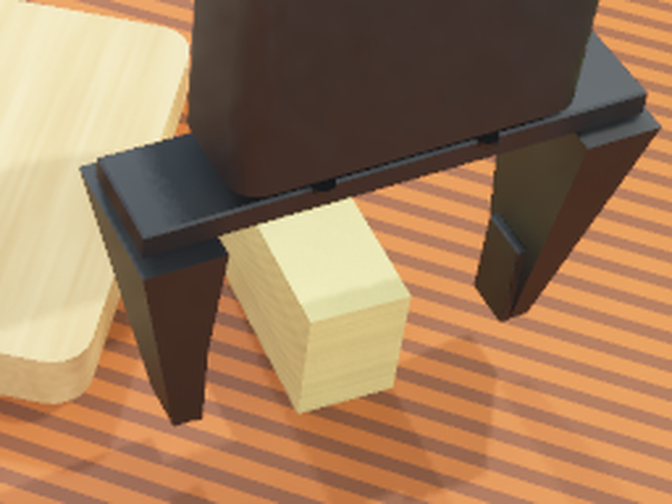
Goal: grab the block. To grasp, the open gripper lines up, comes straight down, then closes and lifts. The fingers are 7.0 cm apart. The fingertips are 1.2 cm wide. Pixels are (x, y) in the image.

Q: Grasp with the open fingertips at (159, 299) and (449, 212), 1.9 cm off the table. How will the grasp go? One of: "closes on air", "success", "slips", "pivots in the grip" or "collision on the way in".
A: success
